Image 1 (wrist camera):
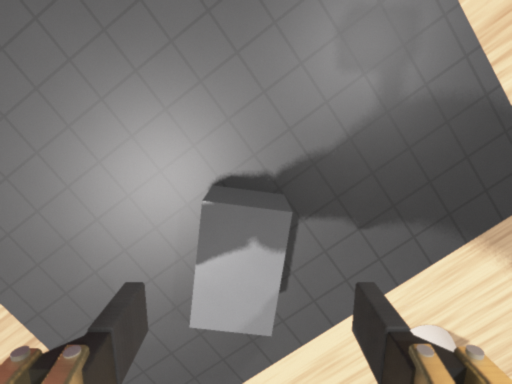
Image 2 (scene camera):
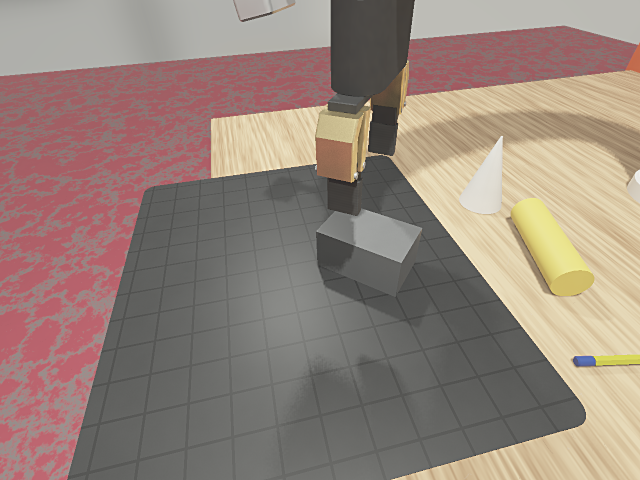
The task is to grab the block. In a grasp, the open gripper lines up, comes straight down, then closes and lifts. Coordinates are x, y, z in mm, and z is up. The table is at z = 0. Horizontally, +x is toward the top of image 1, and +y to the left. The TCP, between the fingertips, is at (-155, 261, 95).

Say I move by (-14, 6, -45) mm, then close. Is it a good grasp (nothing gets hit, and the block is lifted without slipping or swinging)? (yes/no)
no

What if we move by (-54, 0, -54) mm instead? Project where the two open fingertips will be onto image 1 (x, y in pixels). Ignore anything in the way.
(181, 329) and (320, 329)

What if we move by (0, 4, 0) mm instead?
(138, 307) and (345, 307)

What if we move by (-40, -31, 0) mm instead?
(219, 381) and (411, 381)

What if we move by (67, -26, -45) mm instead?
(213, 147) and (382, 148)

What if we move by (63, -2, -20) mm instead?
(155, 159) and (352, 160)

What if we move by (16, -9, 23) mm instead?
(147, 306) and (403, 306)
